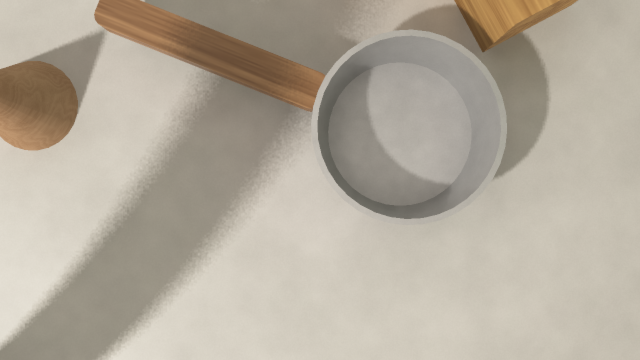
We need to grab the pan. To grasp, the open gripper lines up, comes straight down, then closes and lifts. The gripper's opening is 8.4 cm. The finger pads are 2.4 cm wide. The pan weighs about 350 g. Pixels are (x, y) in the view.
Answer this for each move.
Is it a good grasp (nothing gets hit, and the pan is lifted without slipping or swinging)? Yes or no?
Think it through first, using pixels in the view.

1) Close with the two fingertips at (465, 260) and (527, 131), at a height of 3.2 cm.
Way in: clear.
The fingers overlap it by 1.2 cm from their tips.
They only catch its edge, so the first finger pushes it aside.
Answer: No
